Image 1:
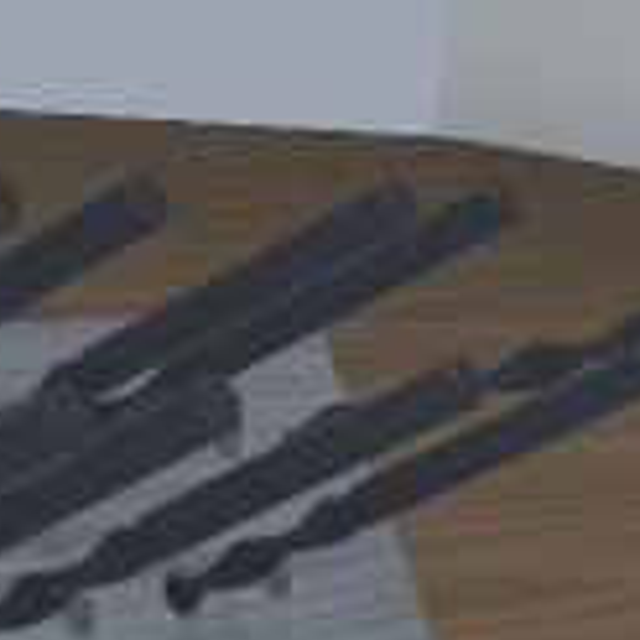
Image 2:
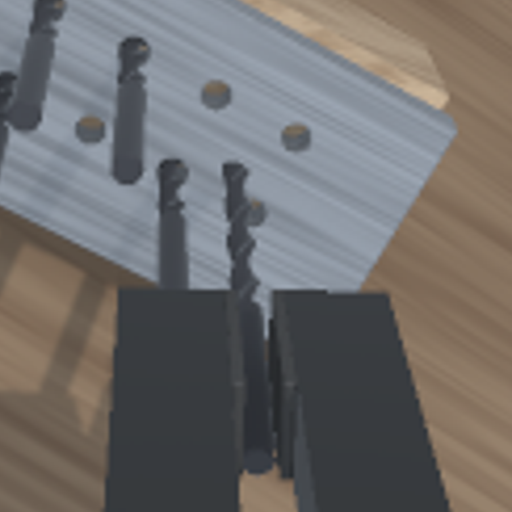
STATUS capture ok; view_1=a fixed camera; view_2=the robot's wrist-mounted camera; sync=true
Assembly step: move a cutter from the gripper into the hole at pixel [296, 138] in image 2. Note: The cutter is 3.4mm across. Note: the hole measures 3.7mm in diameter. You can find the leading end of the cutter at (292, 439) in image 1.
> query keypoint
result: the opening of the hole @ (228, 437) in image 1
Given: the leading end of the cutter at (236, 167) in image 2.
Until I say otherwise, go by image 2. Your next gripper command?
Tilt the cutter's back end 9° nearer to the camera, pivoting on its leading end. Move the cutter 8 mm to the right and 1 mm further from the camera. Then guide it straight in.
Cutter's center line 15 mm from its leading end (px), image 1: (465, 387)
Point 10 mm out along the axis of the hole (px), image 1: (322, 388)
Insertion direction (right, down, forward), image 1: [-0.74, 0.40, 0.55]
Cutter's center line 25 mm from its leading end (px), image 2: (244, 277)
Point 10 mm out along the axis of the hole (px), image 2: (301, 164)
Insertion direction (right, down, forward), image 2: [-0.07, -0.41, 0.91]
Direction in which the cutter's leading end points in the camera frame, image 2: [-0.07, -0.54, 0.84]
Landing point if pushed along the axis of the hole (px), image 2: (233, 139)
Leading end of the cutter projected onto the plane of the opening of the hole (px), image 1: (189, 491)
